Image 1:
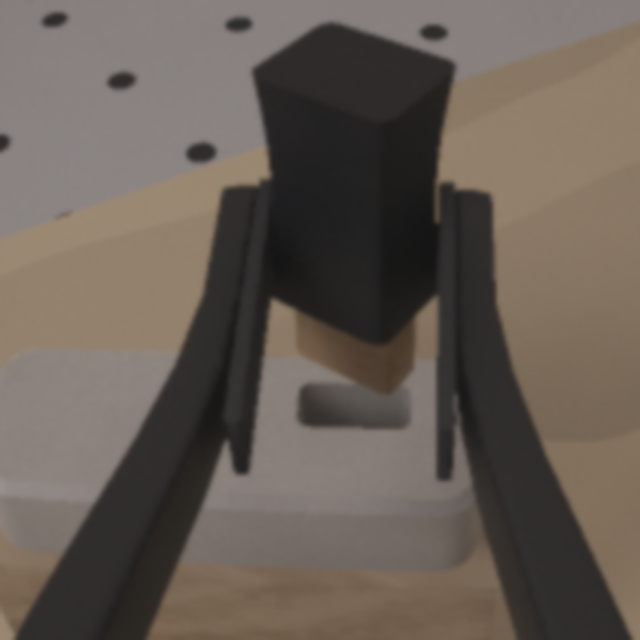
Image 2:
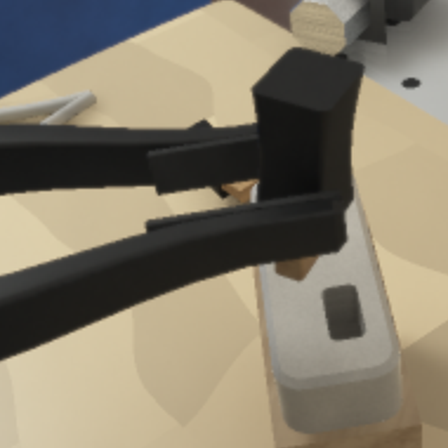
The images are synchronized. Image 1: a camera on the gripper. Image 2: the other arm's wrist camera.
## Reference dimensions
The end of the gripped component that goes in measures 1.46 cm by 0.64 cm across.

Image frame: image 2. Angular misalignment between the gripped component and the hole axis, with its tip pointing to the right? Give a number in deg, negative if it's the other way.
-7.6

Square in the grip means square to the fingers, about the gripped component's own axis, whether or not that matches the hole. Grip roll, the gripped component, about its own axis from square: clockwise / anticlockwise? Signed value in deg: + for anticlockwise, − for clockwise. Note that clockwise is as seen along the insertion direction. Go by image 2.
-31.6

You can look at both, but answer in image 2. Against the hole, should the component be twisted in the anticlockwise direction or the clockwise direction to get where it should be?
anticlockwise

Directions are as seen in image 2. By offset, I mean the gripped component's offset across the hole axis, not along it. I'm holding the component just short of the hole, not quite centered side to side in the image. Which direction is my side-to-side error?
Leftward.
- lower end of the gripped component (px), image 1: (354, 361)
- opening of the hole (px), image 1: (354, 405)
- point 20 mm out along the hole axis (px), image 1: (351, 311)
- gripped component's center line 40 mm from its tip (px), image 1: (354, 81)
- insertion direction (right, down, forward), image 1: [-0.01, 0.70, 0.71]
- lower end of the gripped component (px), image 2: (302, 256)
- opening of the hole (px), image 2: (343, 311)
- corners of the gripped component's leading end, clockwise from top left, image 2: (303, 231), (330, 240), (301, 282), (273, 273)
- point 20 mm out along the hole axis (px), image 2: (335, 242)
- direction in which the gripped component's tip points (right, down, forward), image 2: [-0.08, 0.75, 0.66]
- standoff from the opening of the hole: 18.5 mm
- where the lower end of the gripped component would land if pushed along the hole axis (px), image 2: (312, 319)
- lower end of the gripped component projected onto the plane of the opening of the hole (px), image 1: (358, 446)
